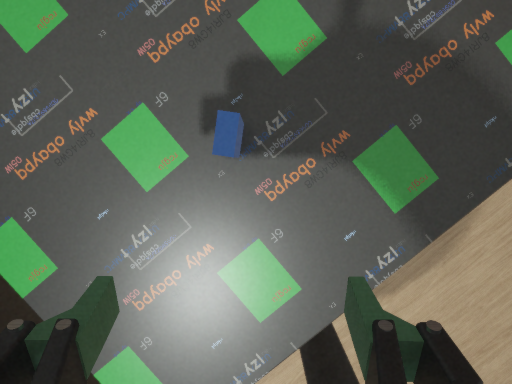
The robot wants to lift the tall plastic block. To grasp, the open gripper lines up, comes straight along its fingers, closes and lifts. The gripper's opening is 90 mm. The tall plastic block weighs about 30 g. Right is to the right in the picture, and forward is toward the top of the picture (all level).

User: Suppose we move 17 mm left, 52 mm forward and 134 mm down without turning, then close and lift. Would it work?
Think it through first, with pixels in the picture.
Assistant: Open fingertips: (158, 160) and (281, 160)
Their height above the table: 52 mm
Way in: clear.
The fingers overlap it by 17 mm from their tips.
Width at the pads: 14 mm
Once gripped, the pads press on it about 10° from head-on.
Weight: about 30 g
Center of mass: (230, 137)
The pads can hold that.
Answer: Yes

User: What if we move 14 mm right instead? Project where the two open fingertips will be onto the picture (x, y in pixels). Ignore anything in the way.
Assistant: (151, 294) and (381, 295)

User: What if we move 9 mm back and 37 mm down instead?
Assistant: (144, 285) and (327, 286)

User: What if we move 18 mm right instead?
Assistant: (162, 294) and (391, 295)

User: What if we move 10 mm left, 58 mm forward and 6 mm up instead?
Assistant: (78, 146) and (326, 146)

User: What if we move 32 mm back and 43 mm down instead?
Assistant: (149, 325) and (325, 326)

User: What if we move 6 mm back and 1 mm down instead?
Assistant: (118, 308) and (344, 309)

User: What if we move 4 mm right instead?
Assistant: (126, 294) and (355, 295)
